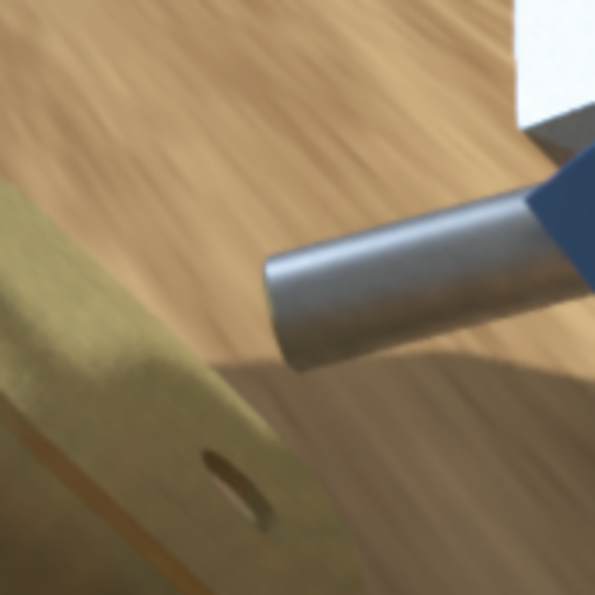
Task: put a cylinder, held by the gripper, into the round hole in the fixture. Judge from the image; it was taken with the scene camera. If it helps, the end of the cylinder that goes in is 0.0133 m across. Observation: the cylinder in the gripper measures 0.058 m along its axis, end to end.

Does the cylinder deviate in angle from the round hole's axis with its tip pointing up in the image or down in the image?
up
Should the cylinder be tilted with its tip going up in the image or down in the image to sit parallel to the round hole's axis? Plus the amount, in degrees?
29 degrees down
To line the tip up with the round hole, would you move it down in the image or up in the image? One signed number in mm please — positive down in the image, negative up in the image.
11.6
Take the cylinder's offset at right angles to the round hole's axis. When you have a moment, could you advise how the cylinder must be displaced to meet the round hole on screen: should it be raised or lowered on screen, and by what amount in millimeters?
Lowered, 11.6 mm
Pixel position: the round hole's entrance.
[245, 495]
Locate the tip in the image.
[277, 315]
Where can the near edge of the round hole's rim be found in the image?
[235, 506]
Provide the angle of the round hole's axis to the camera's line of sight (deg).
77
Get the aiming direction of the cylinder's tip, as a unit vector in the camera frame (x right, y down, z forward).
[-0.95, 0.28, 0.12]
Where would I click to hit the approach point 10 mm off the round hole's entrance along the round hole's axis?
[308, 433]
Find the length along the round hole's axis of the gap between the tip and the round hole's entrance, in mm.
16.7
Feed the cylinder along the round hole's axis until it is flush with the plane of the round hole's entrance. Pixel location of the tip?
[172, 420]
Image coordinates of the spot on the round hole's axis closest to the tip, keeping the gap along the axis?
[351, 391]
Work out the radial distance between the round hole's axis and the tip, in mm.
11.6
